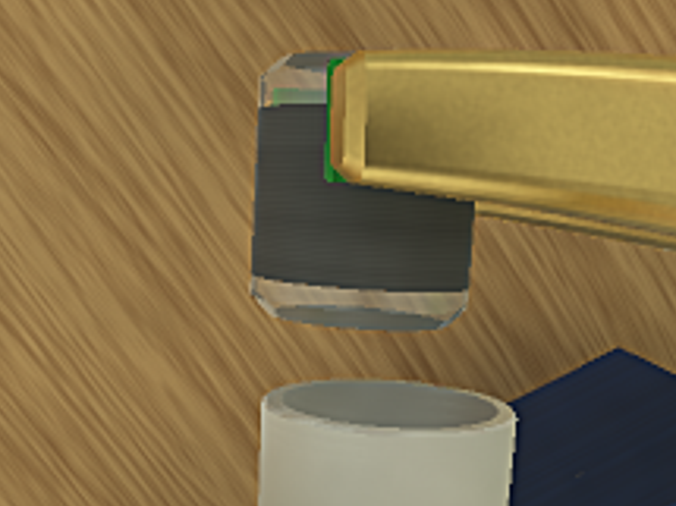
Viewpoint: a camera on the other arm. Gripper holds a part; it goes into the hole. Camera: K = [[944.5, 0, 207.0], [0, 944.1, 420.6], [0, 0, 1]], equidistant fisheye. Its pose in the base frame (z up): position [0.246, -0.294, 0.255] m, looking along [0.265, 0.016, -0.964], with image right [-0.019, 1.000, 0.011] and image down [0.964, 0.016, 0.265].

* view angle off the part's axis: 83°
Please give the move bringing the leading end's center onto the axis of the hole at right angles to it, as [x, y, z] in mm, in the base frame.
[0.1, 4.9, -3.8]
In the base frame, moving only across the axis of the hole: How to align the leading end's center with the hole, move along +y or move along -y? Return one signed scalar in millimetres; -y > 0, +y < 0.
-4.9
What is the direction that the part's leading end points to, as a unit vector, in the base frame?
[1.00, -0.02, 0.02]
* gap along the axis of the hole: 10.3 mm
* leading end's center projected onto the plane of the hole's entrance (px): [353, 408]
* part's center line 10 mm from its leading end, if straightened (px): [361, 225]
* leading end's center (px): [357, 317]
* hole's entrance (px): [389, 402]
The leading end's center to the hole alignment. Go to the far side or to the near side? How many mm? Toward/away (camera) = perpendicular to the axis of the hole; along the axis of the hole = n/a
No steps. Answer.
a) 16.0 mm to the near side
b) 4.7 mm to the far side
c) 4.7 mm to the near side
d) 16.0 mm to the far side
b
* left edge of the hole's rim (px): [280, 396]
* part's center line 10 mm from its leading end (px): [363, 225]
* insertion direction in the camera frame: [-0.02, 0.97, 0.23]
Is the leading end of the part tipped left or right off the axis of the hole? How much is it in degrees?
left, 1°
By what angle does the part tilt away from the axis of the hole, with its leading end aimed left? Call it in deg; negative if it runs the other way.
+1
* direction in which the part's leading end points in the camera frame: [-0.04, 0.97, 0.24]
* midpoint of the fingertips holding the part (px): [297, 128]
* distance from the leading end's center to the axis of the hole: 6.3 mm
